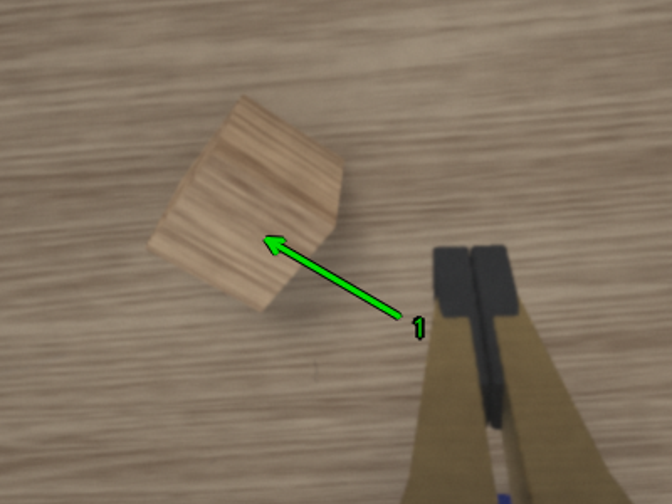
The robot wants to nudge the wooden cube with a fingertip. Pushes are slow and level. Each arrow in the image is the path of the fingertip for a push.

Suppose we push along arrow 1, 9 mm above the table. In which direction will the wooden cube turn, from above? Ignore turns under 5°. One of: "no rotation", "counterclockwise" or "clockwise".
clockwise

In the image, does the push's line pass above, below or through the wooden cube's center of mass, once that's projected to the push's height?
Below it

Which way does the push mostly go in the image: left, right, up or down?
left

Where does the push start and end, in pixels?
From [398, 316] to [267, 239]
